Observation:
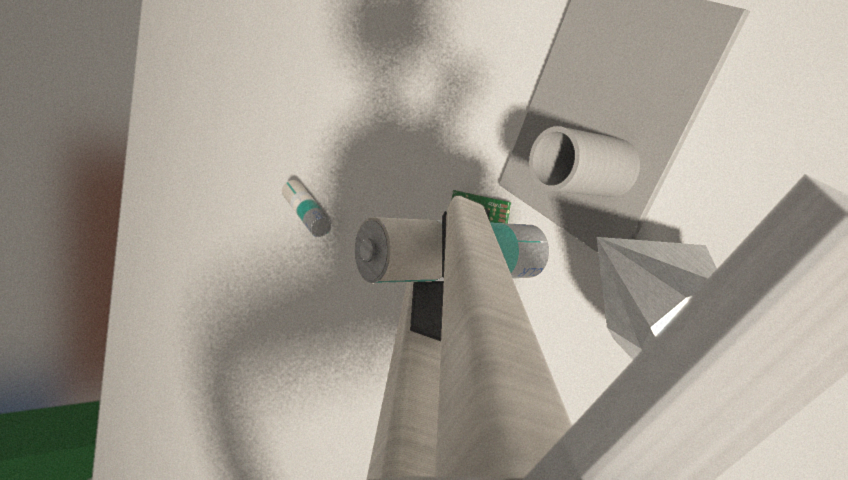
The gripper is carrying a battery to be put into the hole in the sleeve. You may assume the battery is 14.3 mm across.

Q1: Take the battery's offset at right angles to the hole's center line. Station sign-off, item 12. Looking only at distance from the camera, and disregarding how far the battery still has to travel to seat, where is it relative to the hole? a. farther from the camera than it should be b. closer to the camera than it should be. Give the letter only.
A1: b
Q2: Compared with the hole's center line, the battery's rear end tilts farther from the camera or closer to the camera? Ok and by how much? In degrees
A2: 0°
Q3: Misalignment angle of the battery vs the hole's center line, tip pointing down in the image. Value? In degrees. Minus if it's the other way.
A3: 0
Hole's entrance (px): (553, 158)
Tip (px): (529, 251)
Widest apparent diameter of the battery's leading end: 53 px
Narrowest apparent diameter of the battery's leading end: 40 px
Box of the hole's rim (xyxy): [533, 131, 574, 185]
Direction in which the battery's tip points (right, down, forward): [0.79, 0.02, 0.61]
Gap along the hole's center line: 2.15 cm
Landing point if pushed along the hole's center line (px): (580, 251)
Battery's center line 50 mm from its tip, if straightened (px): (370, 250)
